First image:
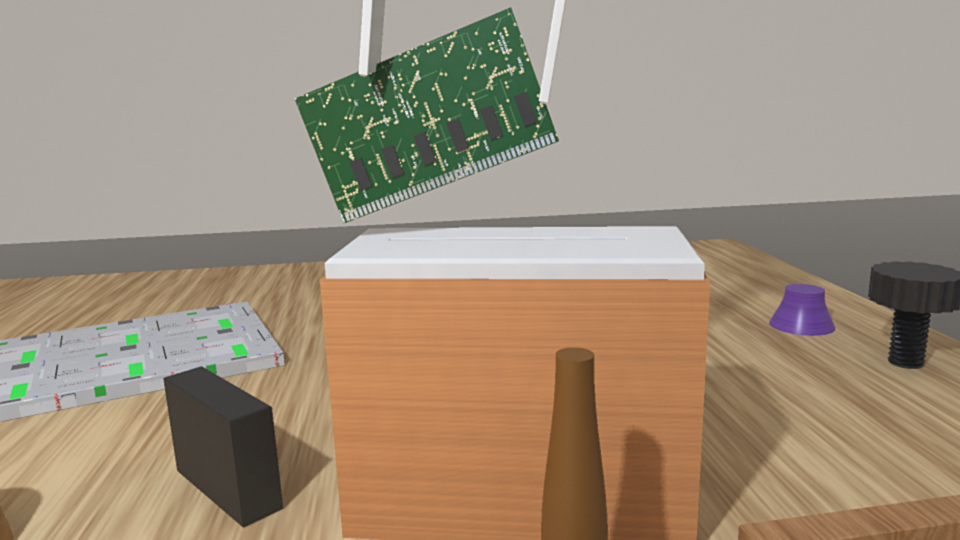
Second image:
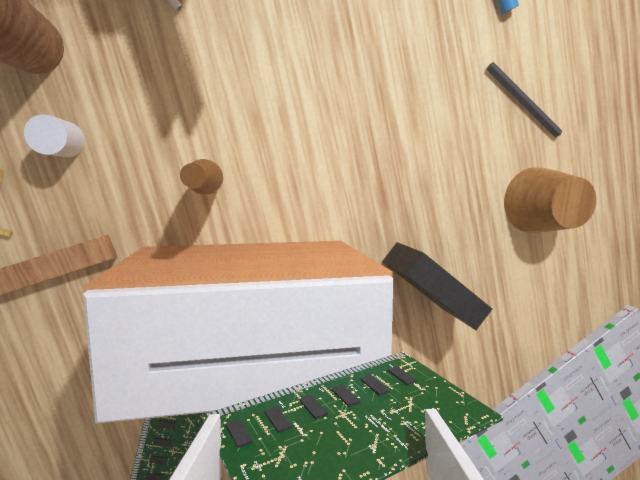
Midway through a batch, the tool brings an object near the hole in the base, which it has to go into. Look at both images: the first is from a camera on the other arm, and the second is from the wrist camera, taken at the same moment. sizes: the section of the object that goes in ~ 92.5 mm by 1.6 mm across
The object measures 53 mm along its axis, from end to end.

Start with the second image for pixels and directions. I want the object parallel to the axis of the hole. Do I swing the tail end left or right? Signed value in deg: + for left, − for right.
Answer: 18
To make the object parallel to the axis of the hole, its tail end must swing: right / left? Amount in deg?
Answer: 18° left
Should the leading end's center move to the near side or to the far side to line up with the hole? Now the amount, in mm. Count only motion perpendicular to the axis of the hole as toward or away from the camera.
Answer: 5.4 mm to the near side
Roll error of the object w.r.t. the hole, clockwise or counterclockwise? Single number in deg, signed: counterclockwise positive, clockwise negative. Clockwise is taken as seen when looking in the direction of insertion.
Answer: 1
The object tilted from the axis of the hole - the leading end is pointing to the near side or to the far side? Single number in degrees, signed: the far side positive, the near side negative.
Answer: -9
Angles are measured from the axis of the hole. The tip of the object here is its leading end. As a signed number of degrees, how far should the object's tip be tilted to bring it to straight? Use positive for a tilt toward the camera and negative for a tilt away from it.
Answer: -9°
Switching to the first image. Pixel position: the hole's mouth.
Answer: (505, 238)
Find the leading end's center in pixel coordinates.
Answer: (448, 183)
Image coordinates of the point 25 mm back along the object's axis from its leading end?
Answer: (426, 123)
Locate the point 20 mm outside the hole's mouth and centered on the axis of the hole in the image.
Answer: (504, 188)
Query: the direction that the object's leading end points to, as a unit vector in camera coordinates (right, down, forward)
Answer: [0.35, 0.93, 0.10]
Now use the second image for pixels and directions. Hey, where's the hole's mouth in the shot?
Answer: (259, 359)
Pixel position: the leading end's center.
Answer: (315, 380)
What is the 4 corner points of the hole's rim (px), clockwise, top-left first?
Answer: (149, 364), (358, 347), (358, 354), (150, 371)
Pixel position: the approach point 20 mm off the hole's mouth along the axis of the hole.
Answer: (260, 380)
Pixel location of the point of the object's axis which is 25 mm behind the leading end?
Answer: (350, 414)
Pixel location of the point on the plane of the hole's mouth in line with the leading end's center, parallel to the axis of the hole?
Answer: (307, 357)
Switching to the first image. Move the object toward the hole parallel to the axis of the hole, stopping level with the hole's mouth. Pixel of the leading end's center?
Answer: (450, 238)
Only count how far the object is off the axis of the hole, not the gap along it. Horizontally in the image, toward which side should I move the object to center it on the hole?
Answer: The right.
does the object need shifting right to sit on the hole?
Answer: yes
